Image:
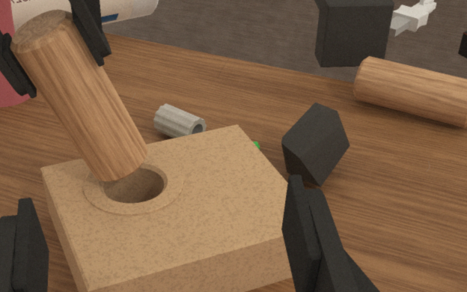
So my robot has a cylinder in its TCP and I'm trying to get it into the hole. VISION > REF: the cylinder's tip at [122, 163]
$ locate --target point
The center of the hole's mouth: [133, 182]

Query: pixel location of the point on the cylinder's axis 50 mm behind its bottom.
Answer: [60, 62]
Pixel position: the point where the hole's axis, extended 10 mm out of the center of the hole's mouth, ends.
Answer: [131, 162]
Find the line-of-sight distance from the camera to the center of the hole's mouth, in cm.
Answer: 27.3 cm
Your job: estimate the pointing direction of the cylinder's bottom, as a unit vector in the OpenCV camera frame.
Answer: [0.35, 0.67, 0.66]
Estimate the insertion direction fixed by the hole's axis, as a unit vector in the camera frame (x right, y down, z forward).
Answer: [-0.01, 0.77, 0.64]
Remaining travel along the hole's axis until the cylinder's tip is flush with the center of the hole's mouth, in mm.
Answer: 6.2 mm
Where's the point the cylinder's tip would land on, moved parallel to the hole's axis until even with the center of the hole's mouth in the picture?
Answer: [123, 175]
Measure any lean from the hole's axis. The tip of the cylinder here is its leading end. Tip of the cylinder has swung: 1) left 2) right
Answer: 2
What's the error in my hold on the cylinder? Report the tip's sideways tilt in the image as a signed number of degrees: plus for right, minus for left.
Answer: 21°
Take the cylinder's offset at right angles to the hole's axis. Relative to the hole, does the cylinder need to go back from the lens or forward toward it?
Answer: Forward toward the lens, 5.1 mm.
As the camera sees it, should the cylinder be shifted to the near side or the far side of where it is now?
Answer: the near side
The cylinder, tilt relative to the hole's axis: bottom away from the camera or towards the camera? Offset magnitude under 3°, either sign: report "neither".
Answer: neither
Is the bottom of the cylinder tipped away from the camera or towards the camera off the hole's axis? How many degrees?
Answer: Away, 1°
